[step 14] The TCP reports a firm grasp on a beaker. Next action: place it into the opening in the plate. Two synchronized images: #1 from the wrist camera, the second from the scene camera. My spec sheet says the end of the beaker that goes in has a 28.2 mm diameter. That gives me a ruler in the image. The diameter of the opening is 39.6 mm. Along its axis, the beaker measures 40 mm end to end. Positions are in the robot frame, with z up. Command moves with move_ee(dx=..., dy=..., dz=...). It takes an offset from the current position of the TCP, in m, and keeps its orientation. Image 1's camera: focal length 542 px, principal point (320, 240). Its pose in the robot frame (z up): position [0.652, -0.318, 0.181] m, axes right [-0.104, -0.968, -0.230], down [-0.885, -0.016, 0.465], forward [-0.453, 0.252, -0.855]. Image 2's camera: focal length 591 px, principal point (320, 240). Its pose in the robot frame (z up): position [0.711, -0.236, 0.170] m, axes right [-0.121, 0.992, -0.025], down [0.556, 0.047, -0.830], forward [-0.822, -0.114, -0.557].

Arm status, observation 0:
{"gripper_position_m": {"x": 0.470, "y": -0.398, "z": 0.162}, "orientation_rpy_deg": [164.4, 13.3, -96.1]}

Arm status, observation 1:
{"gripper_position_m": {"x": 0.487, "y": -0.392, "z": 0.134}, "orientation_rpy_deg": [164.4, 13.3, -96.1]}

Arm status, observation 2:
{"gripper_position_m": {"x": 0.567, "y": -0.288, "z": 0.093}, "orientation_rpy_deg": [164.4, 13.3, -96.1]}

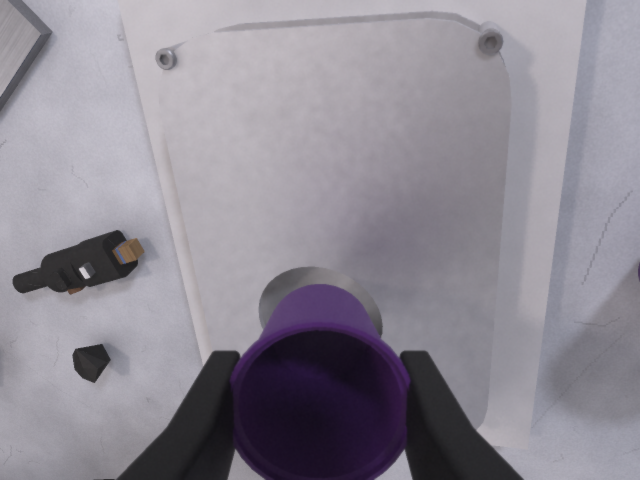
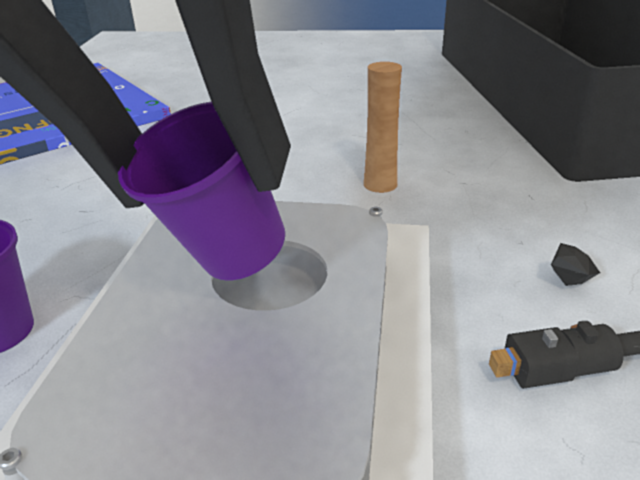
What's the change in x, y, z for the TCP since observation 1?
{"x": 0.080, "y": 0.104, "z": -0.041}

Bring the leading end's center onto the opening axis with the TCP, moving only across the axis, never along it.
move_ee(dx=-0.009, dy=0.005, dz=0.000)
